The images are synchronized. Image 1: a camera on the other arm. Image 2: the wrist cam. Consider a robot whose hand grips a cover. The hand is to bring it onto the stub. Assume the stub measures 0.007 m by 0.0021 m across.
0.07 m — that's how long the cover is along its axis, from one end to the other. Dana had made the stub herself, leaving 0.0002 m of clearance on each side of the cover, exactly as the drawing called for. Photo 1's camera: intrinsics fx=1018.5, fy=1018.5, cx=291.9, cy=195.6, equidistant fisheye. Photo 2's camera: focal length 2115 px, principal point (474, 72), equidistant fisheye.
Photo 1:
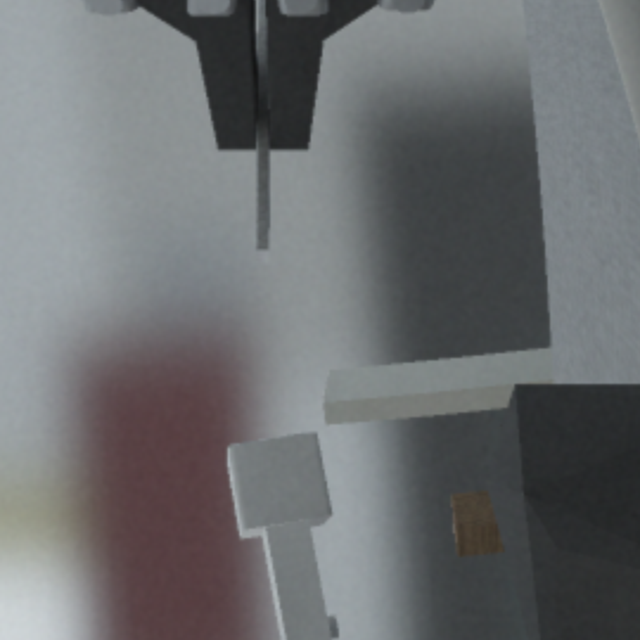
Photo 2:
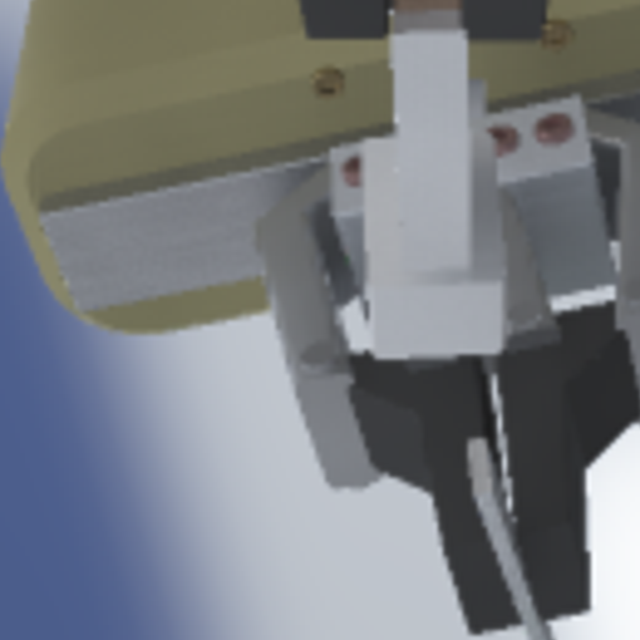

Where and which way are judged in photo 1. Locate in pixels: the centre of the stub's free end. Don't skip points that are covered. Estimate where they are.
(262, 257)

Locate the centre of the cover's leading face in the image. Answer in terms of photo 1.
(269, 447)

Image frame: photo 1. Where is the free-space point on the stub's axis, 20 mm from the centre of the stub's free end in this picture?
(261, 379)

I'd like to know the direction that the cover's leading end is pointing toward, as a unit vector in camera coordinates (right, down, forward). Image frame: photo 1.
[-0.18, -0.91, 0.38]

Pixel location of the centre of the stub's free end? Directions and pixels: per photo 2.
(479, 466)

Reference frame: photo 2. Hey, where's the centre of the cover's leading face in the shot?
(434, 283)

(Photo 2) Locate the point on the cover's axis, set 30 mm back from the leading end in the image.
(428, 84)

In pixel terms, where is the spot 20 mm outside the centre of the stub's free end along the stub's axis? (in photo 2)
(445, 370)

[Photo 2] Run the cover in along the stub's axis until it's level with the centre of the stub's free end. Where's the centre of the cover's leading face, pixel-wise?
(487, 439)

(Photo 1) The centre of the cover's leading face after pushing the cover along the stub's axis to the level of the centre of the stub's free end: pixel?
(270, 250)

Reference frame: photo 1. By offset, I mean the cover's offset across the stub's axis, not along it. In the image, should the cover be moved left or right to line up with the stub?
Left

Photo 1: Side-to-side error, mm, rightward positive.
1.3 mm

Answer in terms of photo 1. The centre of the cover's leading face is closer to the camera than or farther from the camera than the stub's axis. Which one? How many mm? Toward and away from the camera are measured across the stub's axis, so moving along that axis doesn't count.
Closer, 3.1 mm

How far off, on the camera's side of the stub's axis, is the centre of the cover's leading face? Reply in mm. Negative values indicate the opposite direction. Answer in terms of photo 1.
3.1

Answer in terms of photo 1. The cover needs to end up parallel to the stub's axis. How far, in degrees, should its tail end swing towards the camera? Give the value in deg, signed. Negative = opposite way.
0

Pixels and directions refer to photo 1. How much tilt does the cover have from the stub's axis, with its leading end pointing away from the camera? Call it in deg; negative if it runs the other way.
0

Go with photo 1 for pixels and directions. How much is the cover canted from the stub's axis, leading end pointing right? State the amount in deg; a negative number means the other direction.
-10

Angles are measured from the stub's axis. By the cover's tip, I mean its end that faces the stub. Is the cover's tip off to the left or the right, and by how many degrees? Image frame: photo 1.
The left, 10°

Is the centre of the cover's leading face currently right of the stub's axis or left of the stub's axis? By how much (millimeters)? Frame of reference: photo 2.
Right, 1.8 mm

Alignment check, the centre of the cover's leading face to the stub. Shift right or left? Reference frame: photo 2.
Left
